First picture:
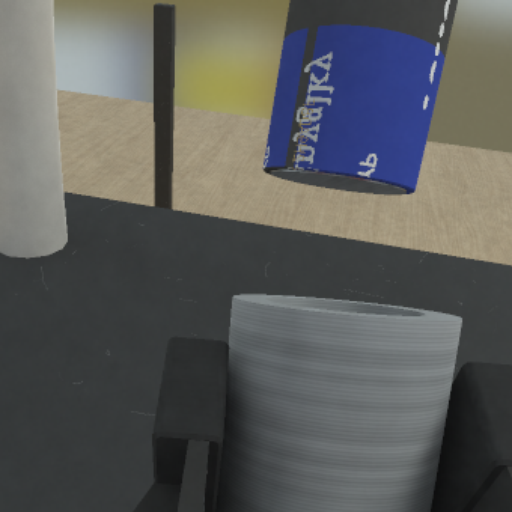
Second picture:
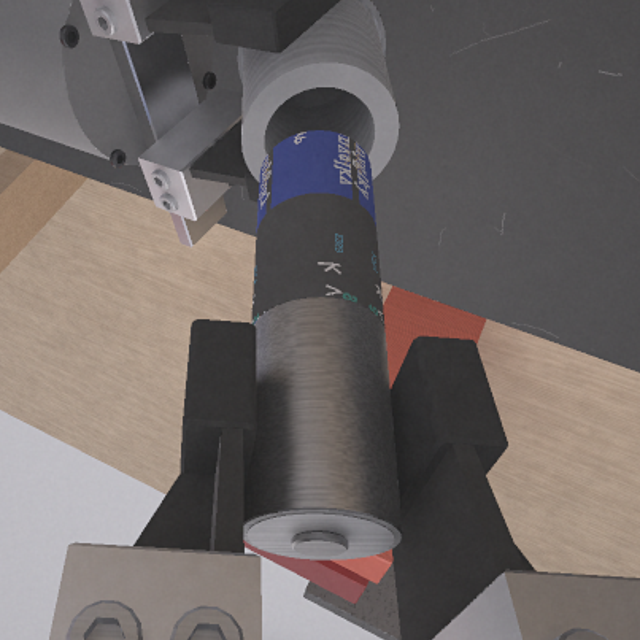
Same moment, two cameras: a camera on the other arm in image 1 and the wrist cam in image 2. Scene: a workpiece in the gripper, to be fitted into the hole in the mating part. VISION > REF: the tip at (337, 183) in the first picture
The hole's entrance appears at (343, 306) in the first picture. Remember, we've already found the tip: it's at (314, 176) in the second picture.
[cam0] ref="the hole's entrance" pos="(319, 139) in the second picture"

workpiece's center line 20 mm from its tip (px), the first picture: (367, 23)
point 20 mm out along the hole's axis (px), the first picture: (361, 163)
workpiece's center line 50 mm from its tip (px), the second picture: (317, 405)
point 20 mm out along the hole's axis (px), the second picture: (325, 200)
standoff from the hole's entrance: 16.8 mm
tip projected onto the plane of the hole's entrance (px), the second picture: (310, 127)
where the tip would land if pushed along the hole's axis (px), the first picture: (322, 304)

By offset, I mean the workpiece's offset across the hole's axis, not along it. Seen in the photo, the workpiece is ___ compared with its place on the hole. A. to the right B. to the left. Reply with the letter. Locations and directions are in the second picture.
B

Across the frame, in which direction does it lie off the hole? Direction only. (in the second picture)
left

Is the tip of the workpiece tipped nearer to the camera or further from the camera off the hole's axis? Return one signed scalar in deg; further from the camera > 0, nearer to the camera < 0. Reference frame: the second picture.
-4.0

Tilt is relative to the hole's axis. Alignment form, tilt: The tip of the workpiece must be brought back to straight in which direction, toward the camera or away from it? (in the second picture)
The tip must be brought back 4.0° away from the camera.

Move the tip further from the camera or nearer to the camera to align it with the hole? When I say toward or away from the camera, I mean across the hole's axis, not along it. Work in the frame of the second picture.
further

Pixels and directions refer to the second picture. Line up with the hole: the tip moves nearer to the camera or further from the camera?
further

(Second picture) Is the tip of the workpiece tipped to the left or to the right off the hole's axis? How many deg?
right, 2.9°

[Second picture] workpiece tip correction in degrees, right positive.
-2.9

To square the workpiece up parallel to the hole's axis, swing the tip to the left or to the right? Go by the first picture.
right

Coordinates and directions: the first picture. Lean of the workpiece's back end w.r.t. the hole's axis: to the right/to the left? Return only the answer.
right
